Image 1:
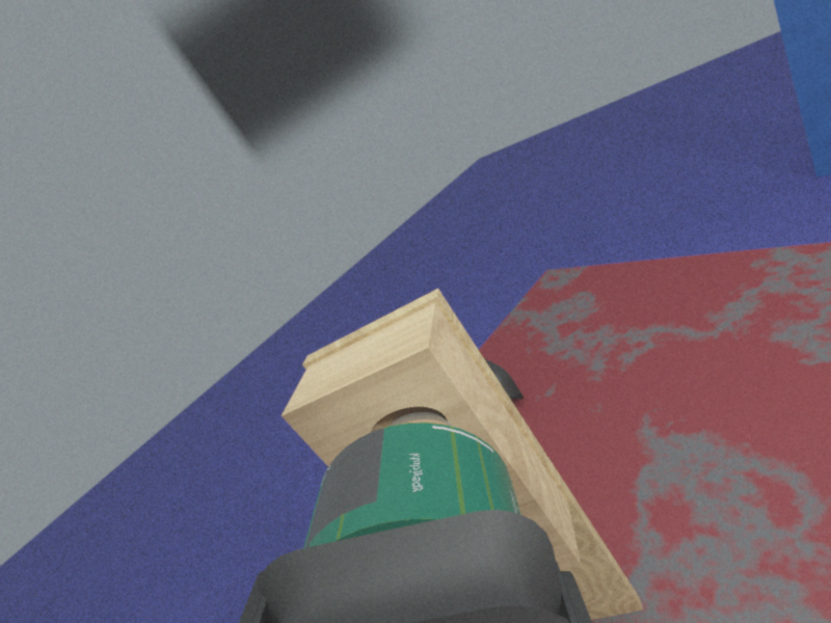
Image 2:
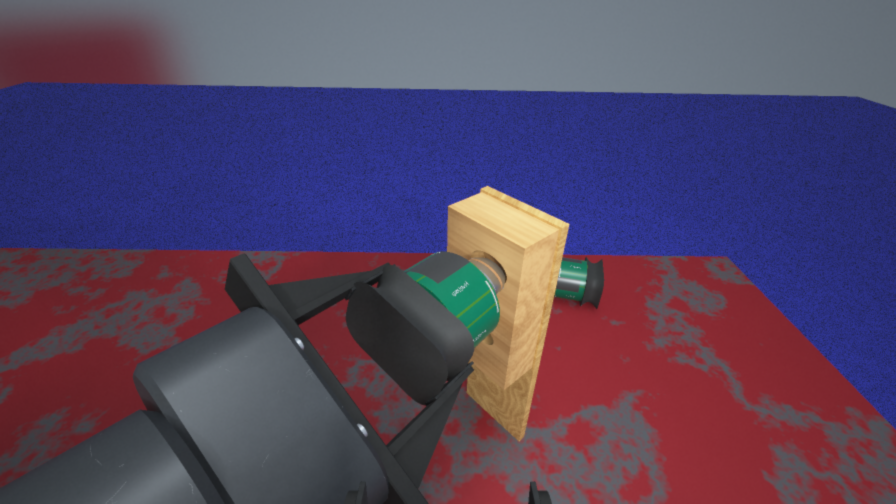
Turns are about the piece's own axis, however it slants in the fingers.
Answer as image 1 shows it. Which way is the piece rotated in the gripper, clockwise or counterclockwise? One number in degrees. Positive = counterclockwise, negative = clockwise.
15

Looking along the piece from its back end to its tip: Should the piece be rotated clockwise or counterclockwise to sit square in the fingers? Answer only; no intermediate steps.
clockwise
